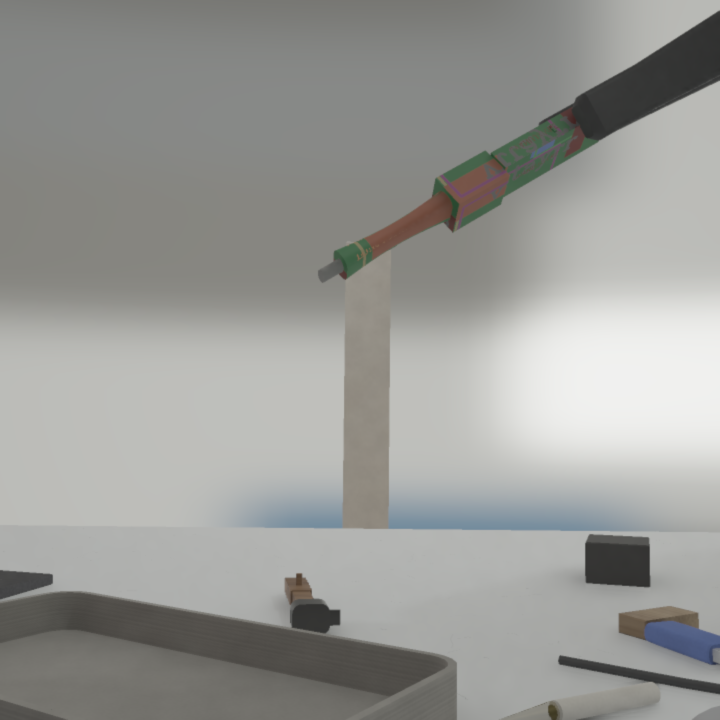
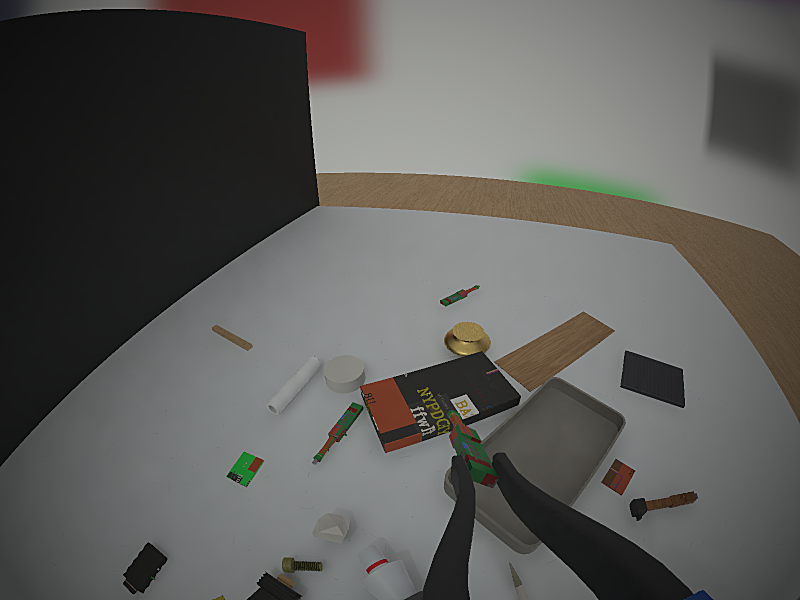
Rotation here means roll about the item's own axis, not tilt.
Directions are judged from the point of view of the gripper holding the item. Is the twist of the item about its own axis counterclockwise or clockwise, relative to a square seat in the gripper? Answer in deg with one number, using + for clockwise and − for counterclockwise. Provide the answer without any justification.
26.8
